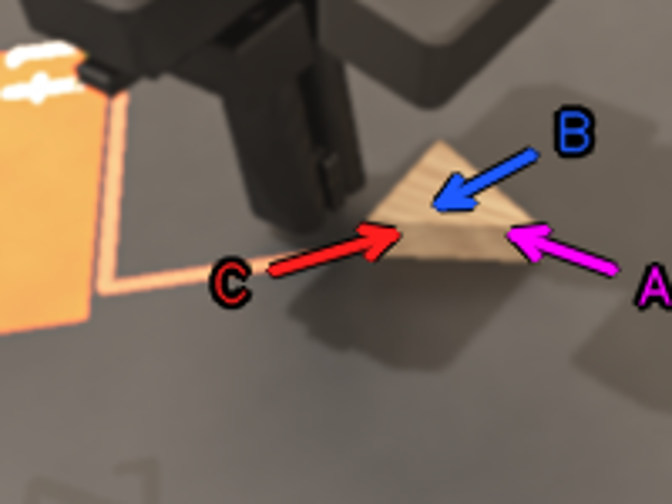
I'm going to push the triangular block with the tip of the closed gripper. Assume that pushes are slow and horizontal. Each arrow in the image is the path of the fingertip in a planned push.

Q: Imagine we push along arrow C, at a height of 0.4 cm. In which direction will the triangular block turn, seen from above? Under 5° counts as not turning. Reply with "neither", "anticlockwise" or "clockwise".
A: neither
